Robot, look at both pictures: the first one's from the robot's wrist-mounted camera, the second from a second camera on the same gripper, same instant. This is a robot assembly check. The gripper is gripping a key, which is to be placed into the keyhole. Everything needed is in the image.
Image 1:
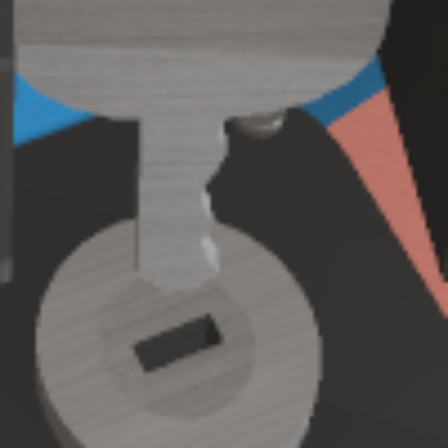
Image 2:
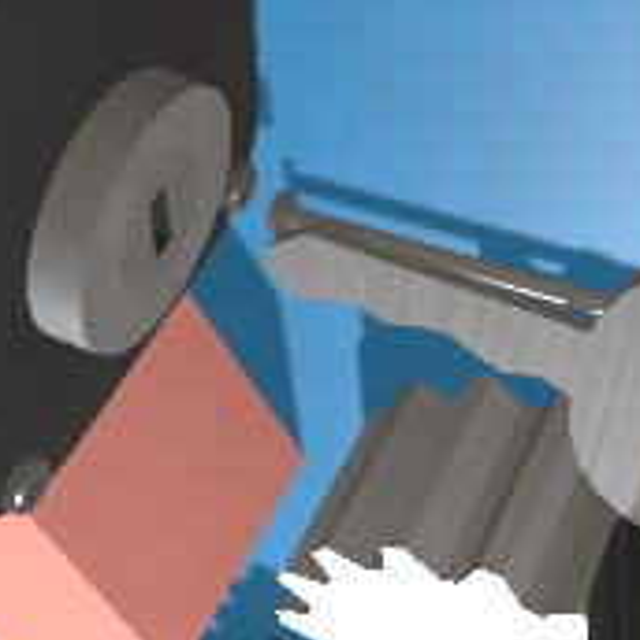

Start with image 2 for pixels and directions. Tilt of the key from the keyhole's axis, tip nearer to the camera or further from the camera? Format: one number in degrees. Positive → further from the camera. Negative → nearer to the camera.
+1

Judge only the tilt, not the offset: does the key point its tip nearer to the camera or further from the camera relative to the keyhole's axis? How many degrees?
1 degree further

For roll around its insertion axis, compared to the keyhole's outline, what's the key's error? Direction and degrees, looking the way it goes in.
Clockwise 22°

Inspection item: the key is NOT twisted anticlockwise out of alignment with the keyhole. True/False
True

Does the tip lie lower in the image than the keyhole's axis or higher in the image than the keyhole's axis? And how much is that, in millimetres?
1 mm higher

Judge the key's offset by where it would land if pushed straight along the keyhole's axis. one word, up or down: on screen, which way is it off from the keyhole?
up
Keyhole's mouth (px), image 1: (177, 343)
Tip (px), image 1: (178, 279)
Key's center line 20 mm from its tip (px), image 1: (185, 148)
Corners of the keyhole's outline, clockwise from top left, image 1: (131, 344), (209, 313), (224, 341), (145, 374)
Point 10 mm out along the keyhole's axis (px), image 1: (185, 286)
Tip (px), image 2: (270, 251)
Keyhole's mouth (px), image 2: (161, 221)
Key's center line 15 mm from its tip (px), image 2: (444, 312)
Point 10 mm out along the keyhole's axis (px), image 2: (273, 265)
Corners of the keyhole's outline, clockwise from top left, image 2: (166, 181), (172, 237), (155, 260), (148, 204)
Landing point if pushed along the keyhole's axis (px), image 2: (168, 211)
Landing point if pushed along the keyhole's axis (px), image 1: (171, 331)
